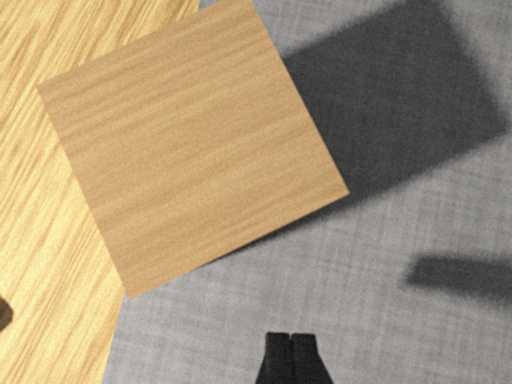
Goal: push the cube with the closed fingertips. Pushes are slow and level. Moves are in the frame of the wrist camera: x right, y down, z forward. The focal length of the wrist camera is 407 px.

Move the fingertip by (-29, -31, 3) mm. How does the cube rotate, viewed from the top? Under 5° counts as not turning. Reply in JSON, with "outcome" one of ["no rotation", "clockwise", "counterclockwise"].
{"outcome": "clockwise"}

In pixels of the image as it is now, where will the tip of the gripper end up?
(187, 238)

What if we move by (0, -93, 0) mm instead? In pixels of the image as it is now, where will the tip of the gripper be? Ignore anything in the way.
(289, 18)

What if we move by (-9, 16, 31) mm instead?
(256, 358)

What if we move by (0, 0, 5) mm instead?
(288, 340)
